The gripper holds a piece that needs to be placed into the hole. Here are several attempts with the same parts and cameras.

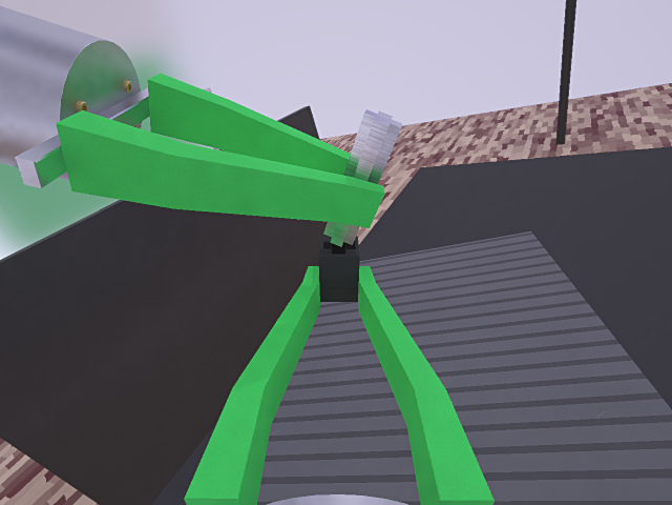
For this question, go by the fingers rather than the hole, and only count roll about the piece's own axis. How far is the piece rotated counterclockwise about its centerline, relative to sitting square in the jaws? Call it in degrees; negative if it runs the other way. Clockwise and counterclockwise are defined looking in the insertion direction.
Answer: -12

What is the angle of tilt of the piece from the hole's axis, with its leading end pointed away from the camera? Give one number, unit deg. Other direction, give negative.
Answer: 8

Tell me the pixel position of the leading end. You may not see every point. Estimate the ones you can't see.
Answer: (339, 236)

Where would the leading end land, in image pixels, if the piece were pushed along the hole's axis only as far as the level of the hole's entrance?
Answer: (339, 245)

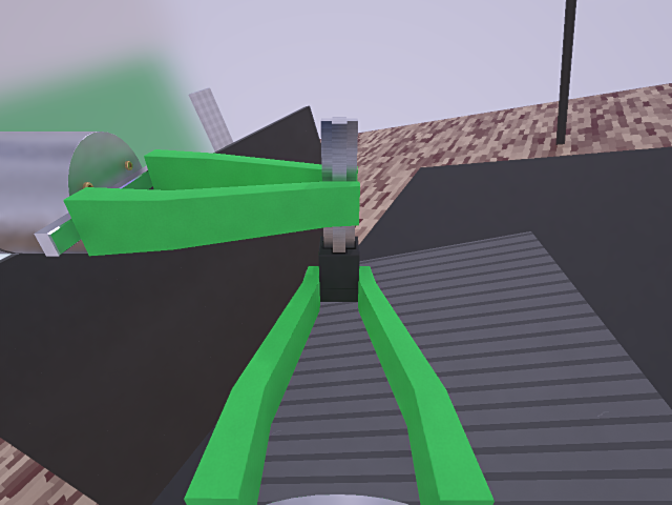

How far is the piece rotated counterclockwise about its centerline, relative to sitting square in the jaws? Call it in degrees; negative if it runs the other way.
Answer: 0

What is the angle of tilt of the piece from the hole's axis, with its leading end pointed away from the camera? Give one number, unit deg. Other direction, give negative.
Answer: 0

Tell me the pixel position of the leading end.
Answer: (339, 244)

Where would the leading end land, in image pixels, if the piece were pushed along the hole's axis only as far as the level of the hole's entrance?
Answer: (339, 245)

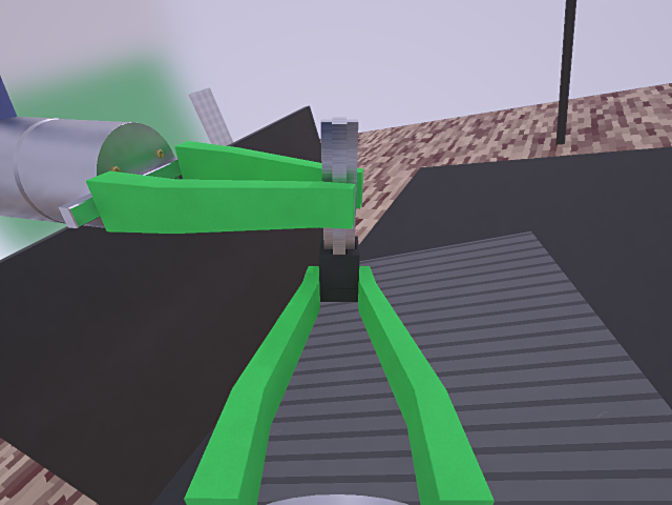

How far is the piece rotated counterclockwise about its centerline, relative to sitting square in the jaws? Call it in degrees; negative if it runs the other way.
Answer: 13

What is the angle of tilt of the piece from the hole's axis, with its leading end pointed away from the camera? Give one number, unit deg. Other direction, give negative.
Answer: 0

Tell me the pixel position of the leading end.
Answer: (339, 246)

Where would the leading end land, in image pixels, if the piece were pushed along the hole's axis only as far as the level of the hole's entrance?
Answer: (339, 246)

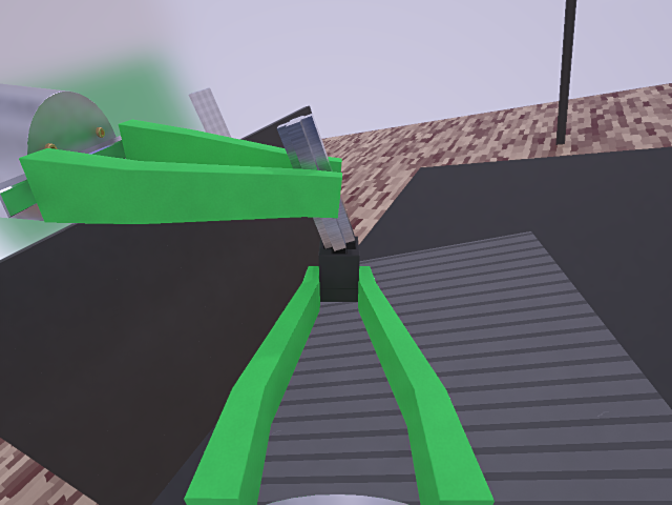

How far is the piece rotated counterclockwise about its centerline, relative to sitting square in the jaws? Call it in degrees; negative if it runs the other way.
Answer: 0

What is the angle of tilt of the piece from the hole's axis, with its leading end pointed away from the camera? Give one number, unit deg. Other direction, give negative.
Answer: -1

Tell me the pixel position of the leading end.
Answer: (340, 241)

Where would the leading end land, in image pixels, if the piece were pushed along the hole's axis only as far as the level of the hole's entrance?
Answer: (340, 247)

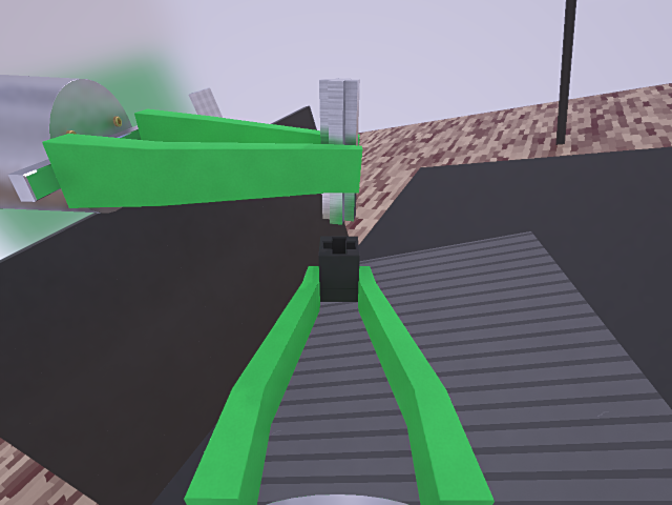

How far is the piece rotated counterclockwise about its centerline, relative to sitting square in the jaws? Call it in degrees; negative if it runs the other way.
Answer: -12

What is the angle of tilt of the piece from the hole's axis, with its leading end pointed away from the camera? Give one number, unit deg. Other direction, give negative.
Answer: 0

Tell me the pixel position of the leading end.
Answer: (339, 217)

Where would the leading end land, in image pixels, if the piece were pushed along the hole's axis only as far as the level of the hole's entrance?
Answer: (339, 243)

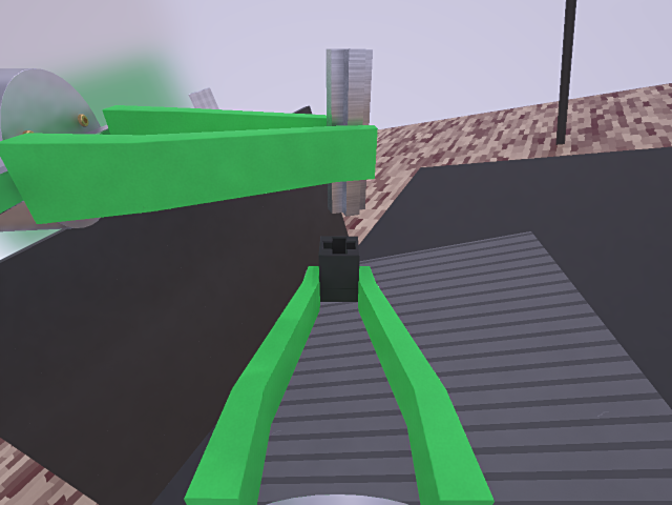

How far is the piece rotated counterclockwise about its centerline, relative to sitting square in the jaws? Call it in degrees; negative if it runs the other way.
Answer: 13

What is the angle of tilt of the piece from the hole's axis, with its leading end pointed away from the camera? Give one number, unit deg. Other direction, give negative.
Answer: -1

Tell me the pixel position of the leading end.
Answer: (346, 208)

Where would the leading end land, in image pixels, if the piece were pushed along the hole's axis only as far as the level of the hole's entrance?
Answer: (345, 256)

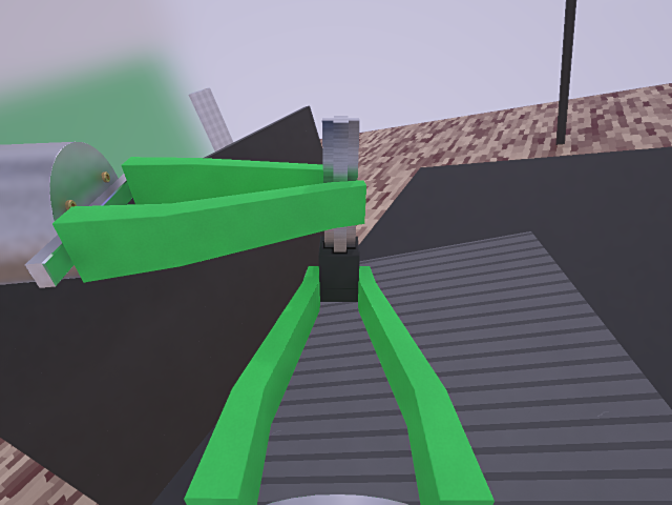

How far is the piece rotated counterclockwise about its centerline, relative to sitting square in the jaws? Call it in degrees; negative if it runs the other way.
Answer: -10

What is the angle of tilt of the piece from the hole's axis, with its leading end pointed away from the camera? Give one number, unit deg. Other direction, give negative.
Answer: 0

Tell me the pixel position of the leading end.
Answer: (340, 244)

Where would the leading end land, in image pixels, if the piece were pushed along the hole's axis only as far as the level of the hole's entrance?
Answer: (340, 245)

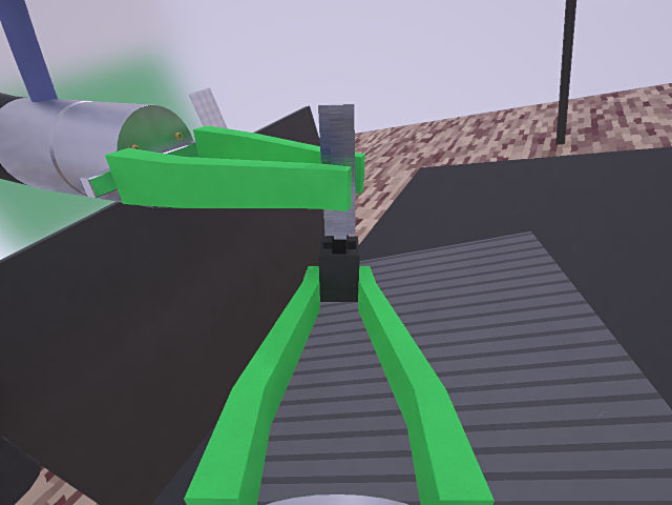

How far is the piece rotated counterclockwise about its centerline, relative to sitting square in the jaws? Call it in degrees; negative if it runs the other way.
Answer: 19

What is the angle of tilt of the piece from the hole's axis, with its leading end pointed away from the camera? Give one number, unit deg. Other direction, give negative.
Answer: -5

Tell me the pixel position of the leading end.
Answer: (340, 233)

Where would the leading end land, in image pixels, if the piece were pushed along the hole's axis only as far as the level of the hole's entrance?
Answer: (340, 242)
